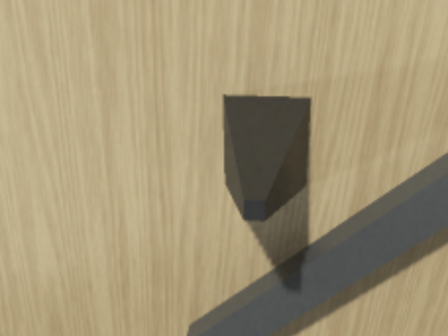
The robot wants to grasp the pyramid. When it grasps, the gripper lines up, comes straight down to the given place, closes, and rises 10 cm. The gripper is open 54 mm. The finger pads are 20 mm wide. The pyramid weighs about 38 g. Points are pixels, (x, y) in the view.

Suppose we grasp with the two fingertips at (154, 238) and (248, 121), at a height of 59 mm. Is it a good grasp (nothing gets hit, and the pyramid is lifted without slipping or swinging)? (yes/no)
no
